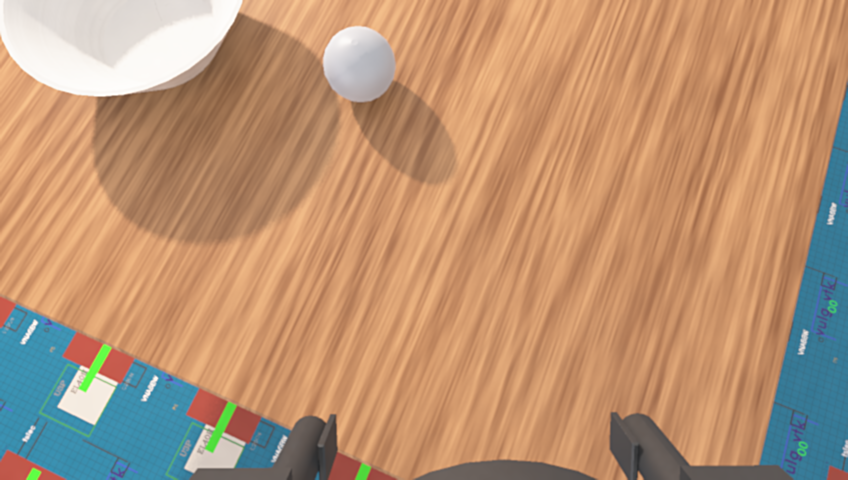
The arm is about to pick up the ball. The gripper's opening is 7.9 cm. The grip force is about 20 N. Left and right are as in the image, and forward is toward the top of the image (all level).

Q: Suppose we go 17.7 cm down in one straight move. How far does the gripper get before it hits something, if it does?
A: About 16.9 cm
